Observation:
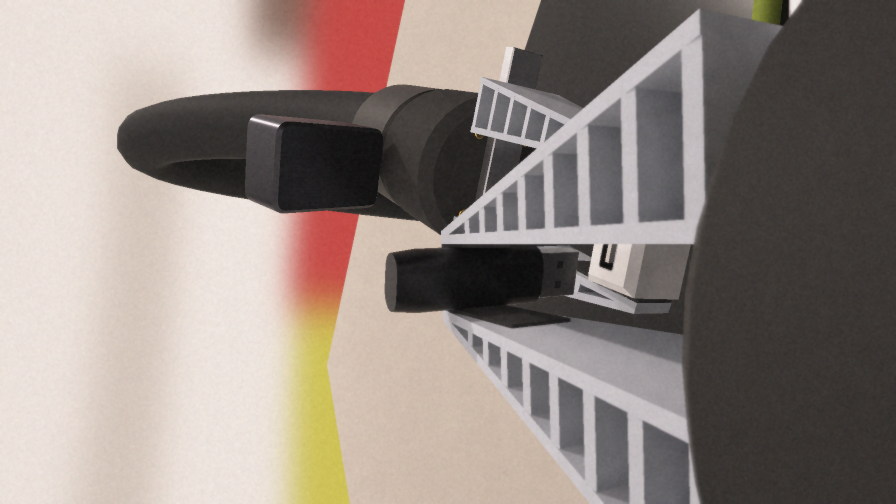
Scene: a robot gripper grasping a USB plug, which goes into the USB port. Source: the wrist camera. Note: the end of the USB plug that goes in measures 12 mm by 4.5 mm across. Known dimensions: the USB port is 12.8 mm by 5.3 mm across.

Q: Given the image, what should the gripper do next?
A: Tilt the USB plug's back end 5° toward the top of the picture, pivoting on its leading end. Turn it 2° anticlockwise, as seen from its back end. Move the USB plug 7.4 mm toward the top of the picture and 2.0 mm nearer to the camera. Then slide it straight in.

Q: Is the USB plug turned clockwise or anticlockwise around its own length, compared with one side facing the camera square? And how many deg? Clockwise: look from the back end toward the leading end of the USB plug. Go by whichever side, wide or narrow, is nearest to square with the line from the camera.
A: clockwise, 19°

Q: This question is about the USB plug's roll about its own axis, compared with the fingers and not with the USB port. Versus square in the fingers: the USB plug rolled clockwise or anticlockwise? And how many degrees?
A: clockwise, 14°

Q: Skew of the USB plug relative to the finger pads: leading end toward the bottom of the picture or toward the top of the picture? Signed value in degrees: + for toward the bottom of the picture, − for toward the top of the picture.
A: 0

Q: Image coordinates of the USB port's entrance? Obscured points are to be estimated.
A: (610, 245)

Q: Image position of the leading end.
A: (571, 271)

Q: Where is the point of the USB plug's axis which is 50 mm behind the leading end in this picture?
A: (390, 282)

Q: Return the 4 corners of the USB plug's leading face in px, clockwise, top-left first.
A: (569, 247), (579, 251), (574, 295), (564, 289)

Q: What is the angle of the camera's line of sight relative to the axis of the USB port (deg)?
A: 48°

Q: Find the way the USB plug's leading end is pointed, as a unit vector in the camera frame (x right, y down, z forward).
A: [0.91, -0.04, 0.41]

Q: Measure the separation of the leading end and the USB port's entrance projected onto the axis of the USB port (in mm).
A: 10.7 mm

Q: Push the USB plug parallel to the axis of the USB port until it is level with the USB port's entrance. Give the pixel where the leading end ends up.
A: (603, 272)

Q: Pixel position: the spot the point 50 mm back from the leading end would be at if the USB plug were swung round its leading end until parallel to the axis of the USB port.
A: (392, 262)

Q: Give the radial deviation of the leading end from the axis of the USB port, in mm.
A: 7.7 mm
